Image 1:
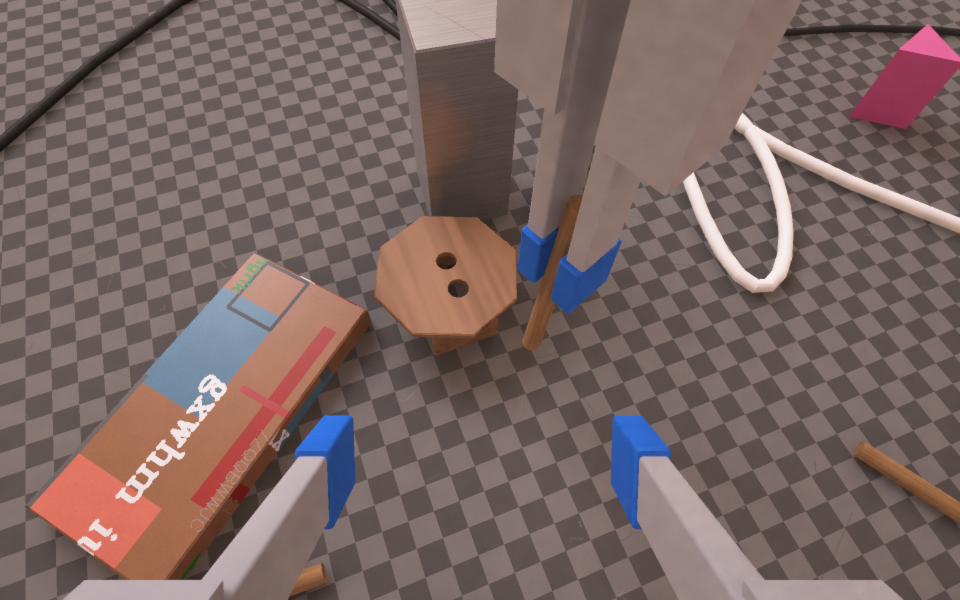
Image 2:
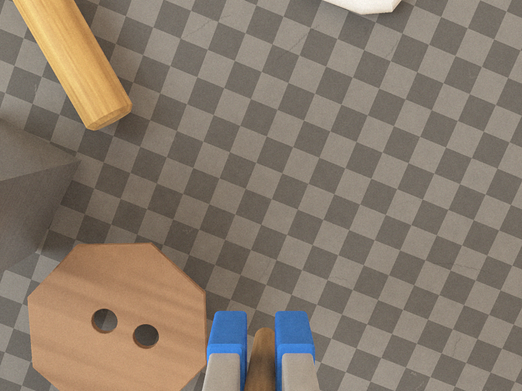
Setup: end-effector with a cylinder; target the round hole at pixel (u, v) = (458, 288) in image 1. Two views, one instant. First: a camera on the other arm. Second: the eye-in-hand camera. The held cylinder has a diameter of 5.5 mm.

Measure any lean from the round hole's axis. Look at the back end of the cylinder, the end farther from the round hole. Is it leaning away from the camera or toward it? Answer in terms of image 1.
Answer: Away
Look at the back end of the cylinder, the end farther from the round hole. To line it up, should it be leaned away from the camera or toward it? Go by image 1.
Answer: Toward it
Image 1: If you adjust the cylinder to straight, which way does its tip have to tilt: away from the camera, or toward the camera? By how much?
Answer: Away from the camera, 9 degrees
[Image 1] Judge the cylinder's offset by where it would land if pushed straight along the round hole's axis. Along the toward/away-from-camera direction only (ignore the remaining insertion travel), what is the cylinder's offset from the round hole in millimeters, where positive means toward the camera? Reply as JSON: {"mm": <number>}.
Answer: {"mm": 20}
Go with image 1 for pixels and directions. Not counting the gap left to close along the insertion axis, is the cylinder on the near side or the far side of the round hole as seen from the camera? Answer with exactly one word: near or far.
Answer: near
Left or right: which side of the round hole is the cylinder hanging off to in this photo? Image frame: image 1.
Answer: right
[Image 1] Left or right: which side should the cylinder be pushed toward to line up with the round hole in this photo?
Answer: left
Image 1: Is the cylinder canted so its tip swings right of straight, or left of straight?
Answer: Left
